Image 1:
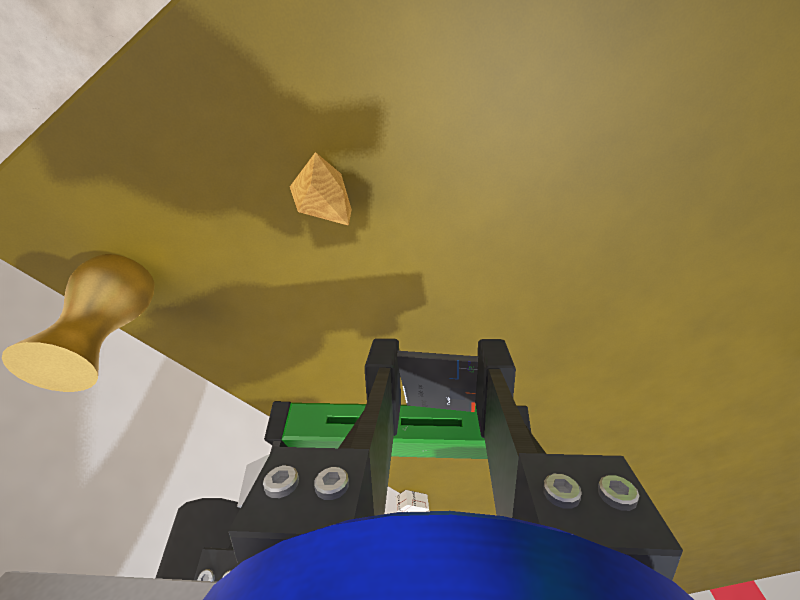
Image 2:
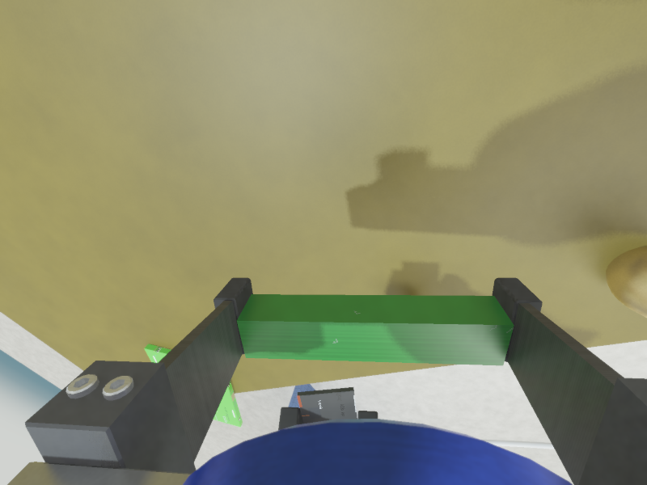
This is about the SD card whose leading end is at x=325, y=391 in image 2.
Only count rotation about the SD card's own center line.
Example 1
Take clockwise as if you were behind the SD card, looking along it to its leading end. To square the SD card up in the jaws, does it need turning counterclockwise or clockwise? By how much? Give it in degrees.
6.3° counterclockwise

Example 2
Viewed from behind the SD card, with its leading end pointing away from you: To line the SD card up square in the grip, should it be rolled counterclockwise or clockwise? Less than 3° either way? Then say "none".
Counterclockwise

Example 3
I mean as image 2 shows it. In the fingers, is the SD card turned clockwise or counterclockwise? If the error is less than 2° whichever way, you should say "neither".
Counterclockwise

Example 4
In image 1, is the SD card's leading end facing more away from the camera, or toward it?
Away

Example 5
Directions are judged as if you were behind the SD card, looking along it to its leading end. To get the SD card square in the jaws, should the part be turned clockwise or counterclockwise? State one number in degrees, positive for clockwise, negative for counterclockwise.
-6.3
